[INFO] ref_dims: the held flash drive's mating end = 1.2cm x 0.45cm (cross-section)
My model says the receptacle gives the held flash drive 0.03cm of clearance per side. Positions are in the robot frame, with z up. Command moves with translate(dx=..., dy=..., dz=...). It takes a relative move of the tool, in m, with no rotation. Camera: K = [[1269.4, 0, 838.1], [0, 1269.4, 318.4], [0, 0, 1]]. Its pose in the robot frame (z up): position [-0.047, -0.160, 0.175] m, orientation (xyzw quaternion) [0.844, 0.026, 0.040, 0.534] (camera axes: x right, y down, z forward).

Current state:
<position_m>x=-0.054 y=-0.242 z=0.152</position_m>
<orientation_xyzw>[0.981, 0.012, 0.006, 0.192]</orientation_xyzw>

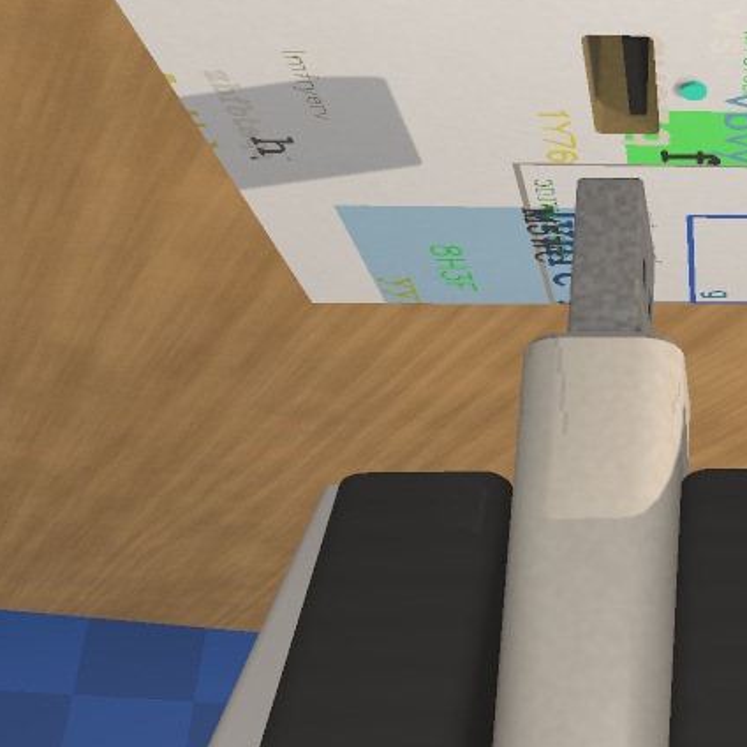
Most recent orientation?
[0.981, 0.012, 0.006, 0.192]
